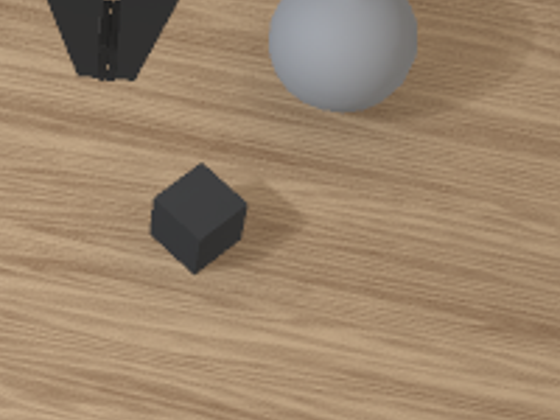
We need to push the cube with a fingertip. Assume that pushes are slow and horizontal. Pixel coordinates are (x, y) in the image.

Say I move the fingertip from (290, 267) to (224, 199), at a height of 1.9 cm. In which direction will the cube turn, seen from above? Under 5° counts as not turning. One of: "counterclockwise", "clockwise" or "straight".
counterclockwise
